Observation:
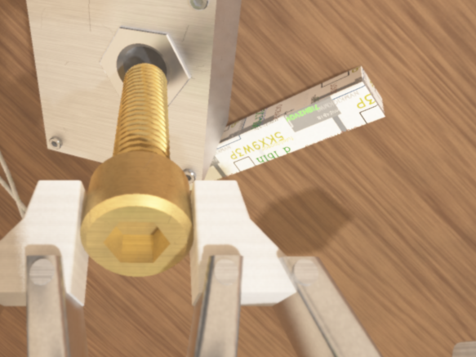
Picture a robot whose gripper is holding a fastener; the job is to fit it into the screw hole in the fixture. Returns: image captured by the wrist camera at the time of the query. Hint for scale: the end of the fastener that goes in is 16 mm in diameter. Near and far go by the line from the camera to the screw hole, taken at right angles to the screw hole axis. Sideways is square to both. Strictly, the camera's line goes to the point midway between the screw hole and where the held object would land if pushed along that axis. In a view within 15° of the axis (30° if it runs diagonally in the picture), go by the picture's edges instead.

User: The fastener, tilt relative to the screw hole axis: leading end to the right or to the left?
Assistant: Left
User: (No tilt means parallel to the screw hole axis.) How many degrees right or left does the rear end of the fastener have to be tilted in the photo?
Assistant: 16° left.
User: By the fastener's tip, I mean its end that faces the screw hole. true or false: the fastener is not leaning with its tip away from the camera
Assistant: false
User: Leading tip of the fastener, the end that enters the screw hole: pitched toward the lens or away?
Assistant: Away
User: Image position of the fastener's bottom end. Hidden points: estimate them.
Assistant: (145, 81)
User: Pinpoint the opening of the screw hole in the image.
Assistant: (142, 70)
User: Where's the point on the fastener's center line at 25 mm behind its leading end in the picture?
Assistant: (143, 119)
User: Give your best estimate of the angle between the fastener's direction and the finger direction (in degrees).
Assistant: 28
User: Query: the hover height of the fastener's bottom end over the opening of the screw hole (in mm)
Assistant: 4.5
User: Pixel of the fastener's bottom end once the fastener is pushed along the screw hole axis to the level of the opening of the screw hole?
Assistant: (149, 76)
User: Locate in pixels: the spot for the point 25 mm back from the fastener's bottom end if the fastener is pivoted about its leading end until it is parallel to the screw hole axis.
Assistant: (115, 118)
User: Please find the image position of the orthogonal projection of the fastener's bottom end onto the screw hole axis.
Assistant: (138, 75)
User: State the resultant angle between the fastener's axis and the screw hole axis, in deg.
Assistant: 20
